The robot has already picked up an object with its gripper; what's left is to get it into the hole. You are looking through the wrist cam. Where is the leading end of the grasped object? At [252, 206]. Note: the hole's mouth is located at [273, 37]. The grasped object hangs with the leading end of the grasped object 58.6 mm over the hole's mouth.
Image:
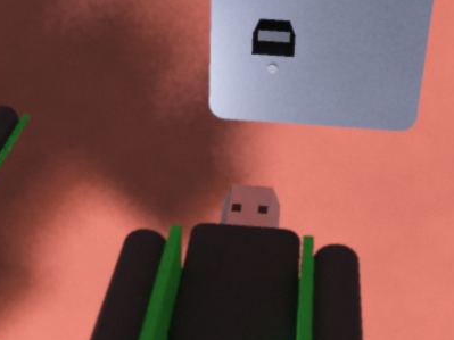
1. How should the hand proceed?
It's lined up and straight, so guide it straight in.

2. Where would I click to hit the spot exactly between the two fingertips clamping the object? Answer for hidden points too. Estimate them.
[239, 297]

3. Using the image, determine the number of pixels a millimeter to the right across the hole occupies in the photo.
4.9

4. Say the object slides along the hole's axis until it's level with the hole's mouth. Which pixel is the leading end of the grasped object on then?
[274, 37]

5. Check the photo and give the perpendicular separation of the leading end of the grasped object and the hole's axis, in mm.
0.2 mm

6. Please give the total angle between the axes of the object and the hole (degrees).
0°
